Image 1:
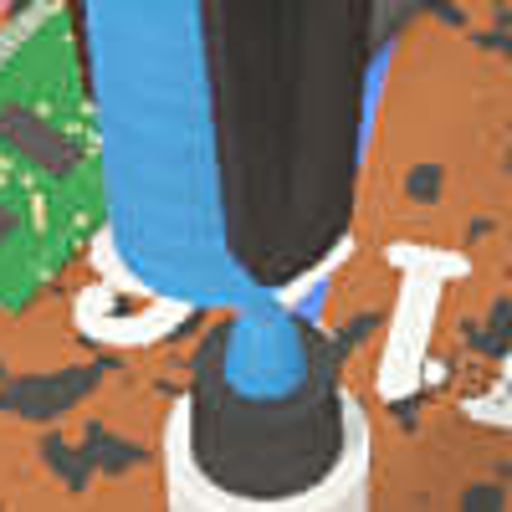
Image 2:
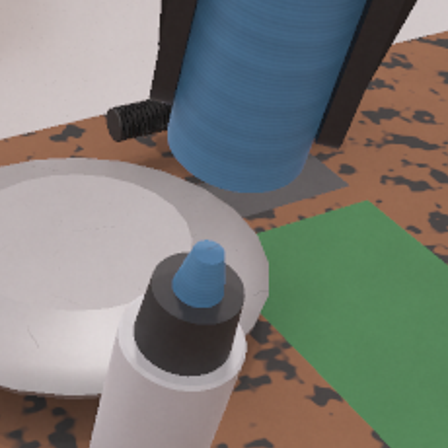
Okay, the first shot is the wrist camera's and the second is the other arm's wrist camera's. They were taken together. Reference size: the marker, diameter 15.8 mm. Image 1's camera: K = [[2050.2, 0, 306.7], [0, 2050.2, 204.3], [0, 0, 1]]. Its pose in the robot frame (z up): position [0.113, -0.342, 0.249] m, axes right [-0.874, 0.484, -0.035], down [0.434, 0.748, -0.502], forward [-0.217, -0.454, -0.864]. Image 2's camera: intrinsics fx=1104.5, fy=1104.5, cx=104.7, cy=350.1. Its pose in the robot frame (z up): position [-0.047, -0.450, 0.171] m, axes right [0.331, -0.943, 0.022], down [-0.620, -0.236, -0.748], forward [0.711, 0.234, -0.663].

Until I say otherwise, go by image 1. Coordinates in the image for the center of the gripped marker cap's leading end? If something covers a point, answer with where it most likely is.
(219, 225)
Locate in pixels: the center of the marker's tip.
(263, 314)
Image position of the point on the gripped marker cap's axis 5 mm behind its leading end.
(217, 186)
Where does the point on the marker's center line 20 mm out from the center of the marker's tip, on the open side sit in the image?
(260, 167)
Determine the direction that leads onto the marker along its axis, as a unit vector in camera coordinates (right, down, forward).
[0.00, 0.68, 0.74]
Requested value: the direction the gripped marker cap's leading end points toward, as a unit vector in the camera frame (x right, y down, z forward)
[0.00, 0.68, 0.74]
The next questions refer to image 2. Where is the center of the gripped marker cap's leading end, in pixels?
(236, 144)
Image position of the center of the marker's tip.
(209, 252)
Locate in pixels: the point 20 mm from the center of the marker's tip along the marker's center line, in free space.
(242, 147)
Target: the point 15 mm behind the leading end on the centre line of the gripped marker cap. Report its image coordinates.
(264, 53)
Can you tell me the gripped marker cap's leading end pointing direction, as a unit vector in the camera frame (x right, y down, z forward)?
[-0.14, 0.61, 0.78]
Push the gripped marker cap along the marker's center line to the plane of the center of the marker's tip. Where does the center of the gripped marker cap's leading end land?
(210, 228)
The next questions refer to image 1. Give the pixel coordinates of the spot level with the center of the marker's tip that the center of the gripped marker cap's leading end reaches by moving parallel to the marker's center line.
(225, 341)
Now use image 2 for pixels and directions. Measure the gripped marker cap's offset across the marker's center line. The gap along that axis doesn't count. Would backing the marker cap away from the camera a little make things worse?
Yes
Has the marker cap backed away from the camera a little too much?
Yes
